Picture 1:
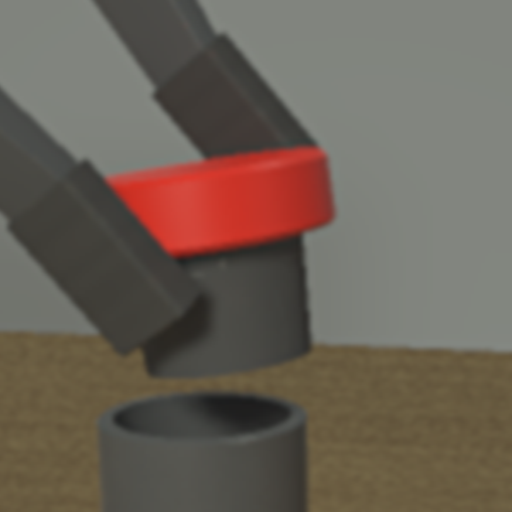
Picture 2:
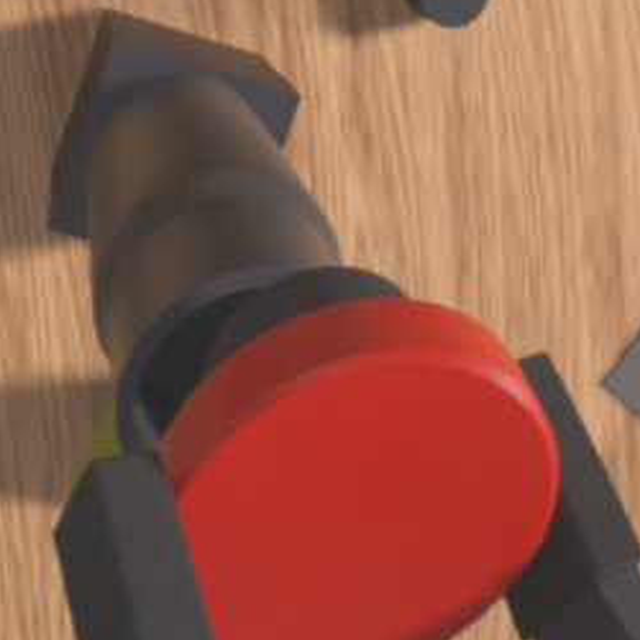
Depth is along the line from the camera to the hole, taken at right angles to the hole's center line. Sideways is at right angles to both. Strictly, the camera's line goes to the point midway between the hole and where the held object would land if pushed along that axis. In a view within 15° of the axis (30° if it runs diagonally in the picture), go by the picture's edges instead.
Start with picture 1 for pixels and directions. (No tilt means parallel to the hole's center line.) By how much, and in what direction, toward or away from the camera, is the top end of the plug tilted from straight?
4.0° away from the camera

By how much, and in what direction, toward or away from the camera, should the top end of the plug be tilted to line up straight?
4.0° toward the camera

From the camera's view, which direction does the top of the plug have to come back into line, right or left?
Right

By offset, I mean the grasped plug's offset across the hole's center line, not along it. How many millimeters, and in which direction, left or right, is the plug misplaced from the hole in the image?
5.1 mm, right

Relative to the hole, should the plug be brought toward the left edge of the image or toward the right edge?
It should be brought toward the left edge.

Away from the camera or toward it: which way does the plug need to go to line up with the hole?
away

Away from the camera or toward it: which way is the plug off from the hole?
toward

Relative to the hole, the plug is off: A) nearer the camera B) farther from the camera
A
